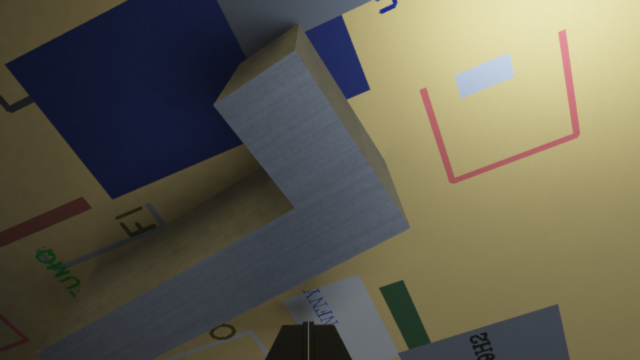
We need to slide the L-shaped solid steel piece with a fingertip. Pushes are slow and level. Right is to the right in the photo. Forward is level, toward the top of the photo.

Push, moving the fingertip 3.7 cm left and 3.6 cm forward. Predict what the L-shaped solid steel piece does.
It slides, and turns clockwise by about 30° (seen from above).

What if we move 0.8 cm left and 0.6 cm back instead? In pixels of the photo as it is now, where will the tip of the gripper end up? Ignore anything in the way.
[279, 354]
